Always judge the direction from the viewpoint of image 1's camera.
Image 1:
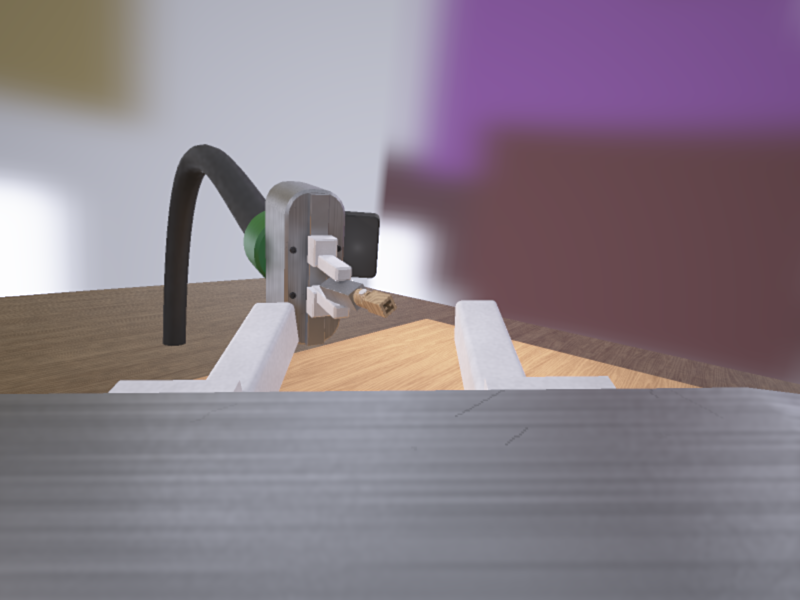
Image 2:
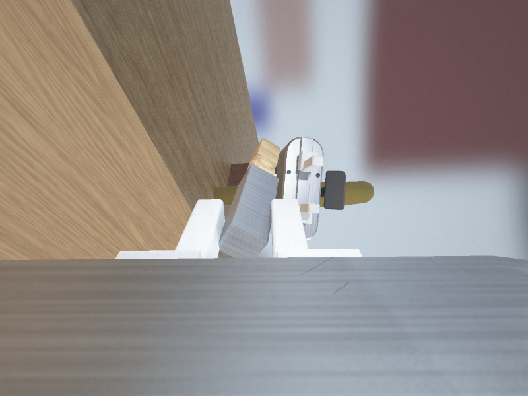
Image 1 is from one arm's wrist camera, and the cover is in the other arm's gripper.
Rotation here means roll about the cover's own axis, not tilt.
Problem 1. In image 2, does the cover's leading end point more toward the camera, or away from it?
Away

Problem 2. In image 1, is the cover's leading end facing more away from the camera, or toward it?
Toward

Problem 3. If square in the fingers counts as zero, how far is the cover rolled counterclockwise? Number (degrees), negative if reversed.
29
